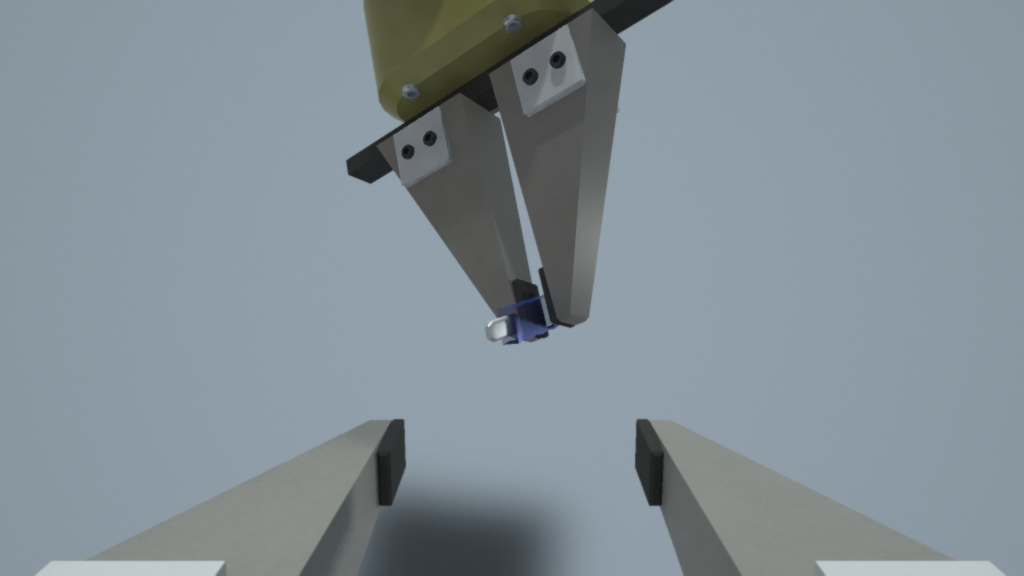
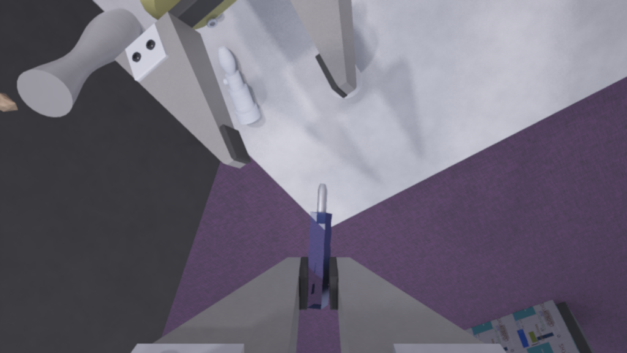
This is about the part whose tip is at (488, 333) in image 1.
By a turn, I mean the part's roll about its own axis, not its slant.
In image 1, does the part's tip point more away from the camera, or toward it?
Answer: toward
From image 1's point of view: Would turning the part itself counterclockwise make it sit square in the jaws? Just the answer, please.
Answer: yes
